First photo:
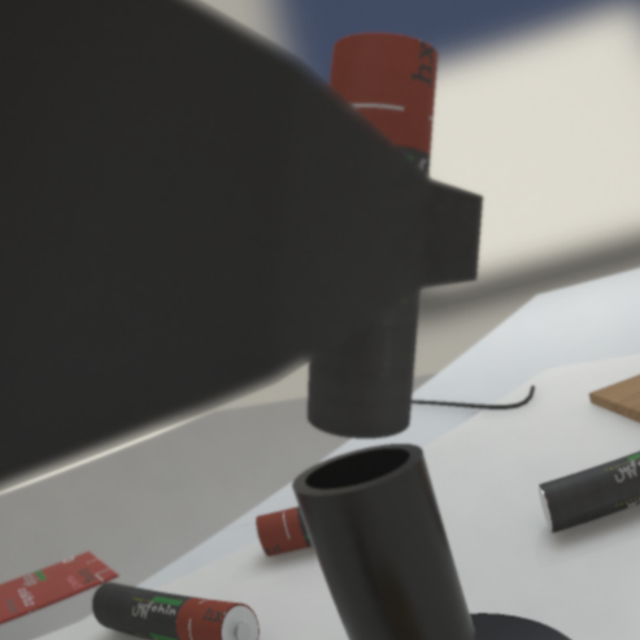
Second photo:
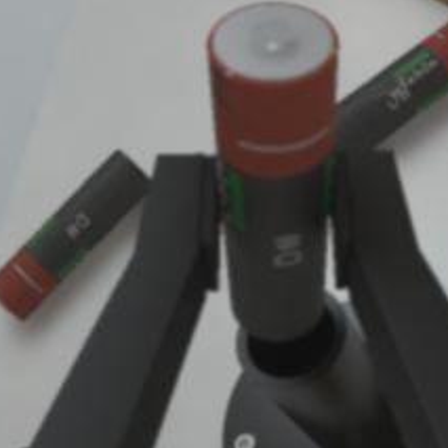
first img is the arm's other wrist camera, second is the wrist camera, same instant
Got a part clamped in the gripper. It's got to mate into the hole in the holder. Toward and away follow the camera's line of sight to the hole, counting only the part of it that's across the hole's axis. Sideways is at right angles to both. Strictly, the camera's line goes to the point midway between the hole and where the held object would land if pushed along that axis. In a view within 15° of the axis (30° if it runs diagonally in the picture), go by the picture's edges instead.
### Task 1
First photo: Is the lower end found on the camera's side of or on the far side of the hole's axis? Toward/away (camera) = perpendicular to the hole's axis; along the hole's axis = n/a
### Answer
Far side
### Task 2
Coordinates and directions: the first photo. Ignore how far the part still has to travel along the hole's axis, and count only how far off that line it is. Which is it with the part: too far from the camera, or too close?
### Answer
Too far from the camera, 2.7 mm.
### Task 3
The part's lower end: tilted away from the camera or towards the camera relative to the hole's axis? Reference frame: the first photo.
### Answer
Away
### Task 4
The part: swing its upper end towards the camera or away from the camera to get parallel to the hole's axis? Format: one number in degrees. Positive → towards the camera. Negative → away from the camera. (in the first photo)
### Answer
-10
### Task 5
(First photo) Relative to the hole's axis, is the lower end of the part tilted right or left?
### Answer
Left
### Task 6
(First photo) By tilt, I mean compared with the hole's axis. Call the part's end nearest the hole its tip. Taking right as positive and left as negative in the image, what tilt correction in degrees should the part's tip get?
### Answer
17°
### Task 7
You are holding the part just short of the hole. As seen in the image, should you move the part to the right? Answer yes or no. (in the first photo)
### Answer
No
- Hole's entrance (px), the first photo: (357, 467)
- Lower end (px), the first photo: (358, 421)
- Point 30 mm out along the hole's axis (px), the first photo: (310, 300)
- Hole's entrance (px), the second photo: (290, 334)
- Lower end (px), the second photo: (277, 302)
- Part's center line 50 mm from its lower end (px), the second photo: (274, 117)
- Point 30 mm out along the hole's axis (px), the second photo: (232, 262)
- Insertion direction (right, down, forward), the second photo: [0.34, 0.51, 0.79]
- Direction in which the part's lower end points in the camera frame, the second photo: [0.01, 0.62, 0.79]
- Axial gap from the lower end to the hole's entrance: 7.5 mm
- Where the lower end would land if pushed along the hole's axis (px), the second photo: (289, 318)
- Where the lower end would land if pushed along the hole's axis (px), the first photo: (369, 459)
